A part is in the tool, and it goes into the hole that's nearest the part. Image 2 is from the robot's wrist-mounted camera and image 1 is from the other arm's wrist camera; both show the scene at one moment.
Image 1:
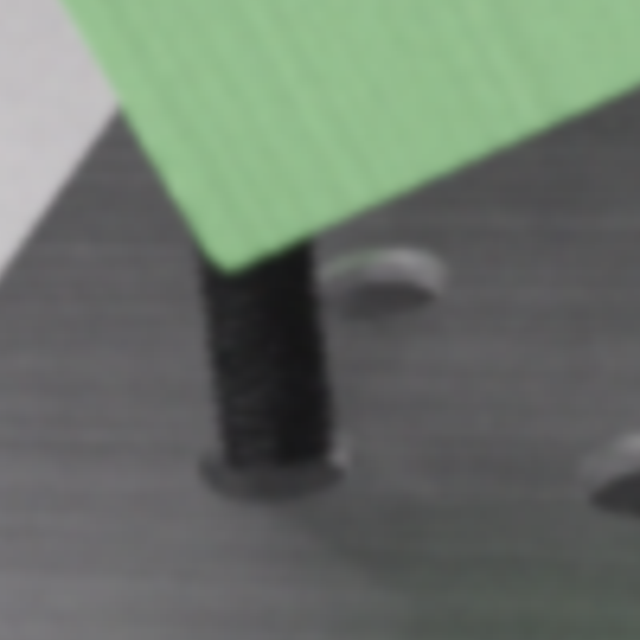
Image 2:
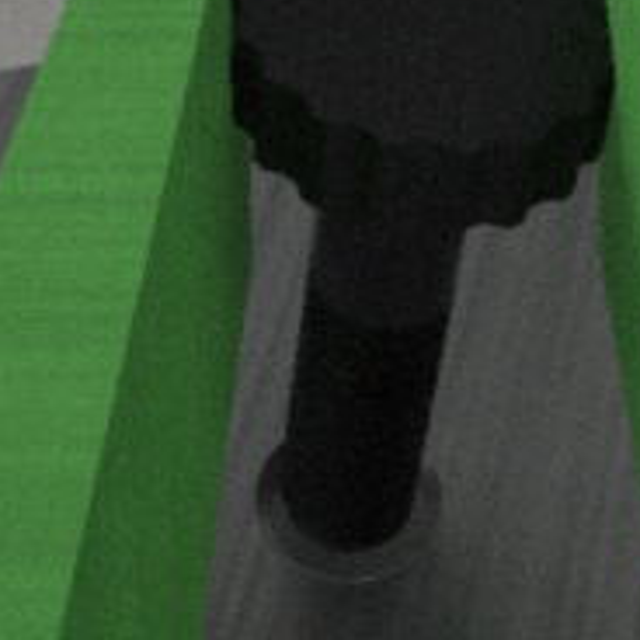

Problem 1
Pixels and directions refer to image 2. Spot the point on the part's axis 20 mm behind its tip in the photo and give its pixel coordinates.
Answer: (385,256)
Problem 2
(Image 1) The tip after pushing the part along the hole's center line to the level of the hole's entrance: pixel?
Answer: (281,462)
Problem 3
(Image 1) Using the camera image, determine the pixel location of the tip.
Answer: (280,455)
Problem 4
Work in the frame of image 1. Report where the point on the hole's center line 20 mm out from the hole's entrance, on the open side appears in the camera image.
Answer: (241,187)
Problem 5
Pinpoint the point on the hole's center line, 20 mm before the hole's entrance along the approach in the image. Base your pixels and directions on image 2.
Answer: (347,258)
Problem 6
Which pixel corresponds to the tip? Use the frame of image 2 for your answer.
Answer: (345,493)
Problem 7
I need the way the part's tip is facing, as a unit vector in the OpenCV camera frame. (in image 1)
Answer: [0.14, 0.88, 0.45]
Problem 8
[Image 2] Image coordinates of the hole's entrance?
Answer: (348,496)
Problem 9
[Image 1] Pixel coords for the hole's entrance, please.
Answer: (278,461)
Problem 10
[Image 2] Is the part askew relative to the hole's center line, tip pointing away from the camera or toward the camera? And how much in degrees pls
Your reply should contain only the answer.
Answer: 0.1° away
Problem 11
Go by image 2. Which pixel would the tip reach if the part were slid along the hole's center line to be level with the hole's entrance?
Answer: (345,499)
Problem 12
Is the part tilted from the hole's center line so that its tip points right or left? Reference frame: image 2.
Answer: left
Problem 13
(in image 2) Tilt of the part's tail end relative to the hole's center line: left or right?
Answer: right
